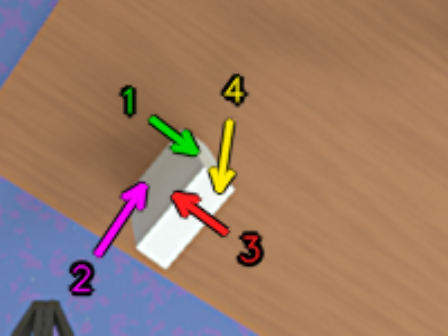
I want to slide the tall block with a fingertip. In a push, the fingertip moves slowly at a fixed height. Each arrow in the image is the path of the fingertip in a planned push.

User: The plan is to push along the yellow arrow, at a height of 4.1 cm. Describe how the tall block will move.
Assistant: It slides, and turns clockwise by about 20° (seen from above).

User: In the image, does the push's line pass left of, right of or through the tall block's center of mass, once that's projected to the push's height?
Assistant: Right of it

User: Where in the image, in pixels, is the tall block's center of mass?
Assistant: (174, 192)

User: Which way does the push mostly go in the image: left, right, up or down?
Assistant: down

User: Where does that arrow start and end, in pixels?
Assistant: From (229, 122) to (219, 189)
